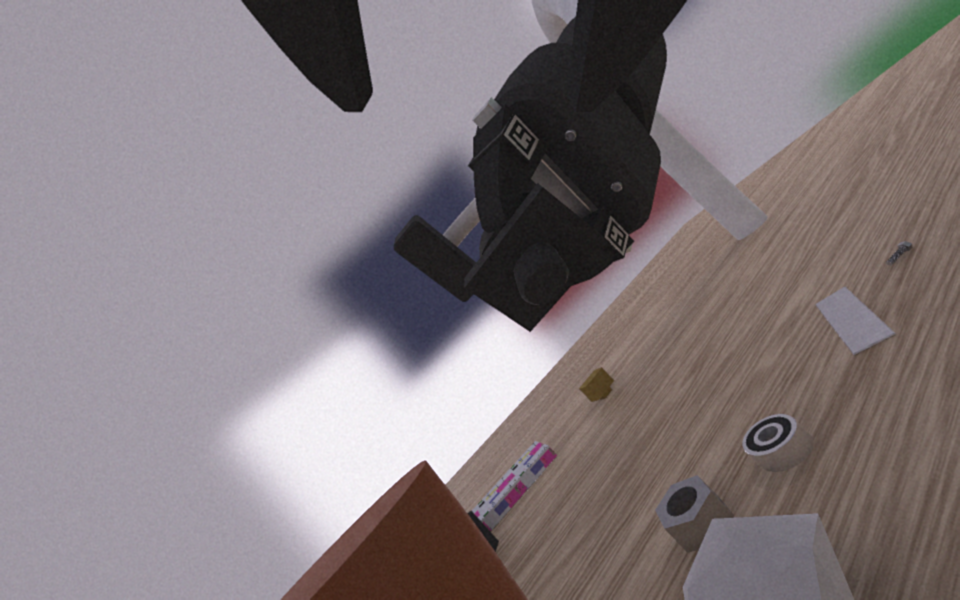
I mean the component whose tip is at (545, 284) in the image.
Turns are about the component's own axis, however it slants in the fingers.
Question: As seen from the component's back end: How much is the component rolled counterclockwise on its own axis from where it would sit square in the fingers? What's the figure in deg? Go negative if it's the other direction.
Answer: -5.3
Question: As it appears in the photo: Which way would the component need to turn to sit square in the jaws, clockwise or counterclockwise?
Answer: Clockwise
